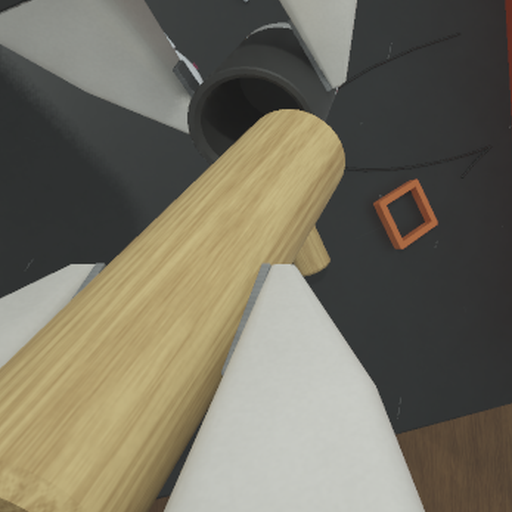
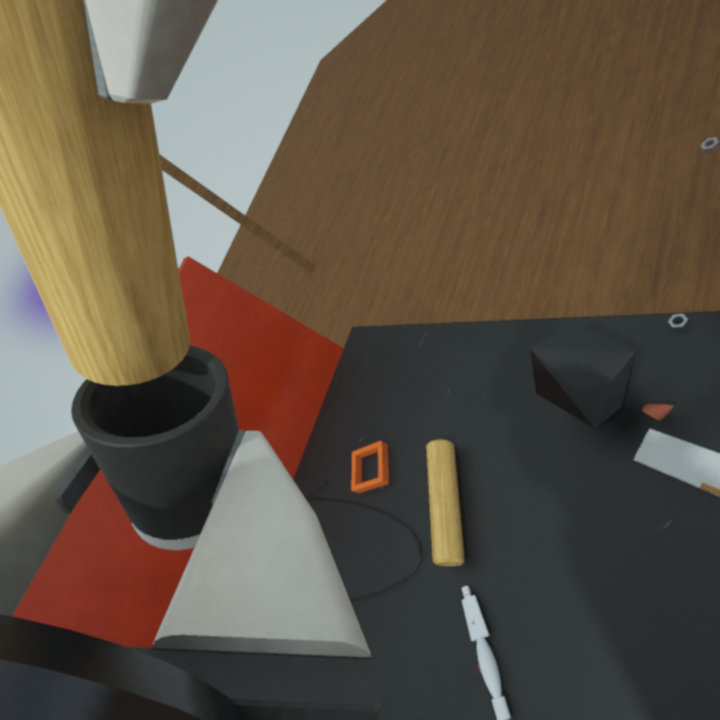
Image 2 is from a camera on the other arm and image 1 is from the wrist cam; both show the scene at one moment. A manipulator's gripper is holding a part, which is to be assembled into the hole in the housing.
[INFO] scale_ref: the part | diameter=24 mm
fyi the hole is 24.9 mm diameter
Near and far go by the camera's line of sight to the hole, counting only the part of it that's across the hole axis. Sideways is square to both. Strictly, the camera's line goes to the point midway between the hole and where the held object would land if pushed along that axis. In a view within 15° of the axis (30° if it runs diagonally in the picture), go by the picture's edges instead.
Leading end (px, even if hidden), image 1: (298, 152)
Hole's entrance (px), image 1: (252, 128)
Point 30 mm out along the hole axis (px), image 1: (213, 189)
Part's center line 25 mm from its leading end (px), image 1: (259, 203)
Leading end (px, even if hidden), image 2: (133, 350)
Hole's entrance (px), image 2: (153, 387)
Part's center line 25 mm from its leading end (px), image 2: (105, 253)
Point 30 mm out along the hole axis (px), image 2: (104, 257)
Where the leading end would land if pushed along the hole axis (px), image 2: (136, 356)
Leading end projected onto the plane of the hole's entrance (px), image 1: (299, 149)
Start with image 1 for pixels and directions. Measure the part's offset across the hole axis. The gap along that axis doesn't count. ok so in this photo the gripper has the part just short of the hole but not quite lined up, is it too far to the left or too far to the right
too far to the right
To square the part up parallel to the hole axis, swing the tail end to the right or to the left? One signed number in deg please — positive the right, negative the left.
7
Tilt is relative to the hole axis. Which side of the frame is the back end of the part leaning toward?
Left
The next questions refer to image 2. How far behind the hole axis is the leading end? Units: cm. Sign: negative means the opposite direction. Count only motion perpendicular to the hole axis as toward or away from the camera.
1.21
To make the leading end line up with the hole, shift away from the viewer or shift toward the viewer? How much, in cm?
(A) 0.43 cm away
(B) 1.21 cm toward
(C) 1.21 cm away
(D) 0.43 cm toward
B
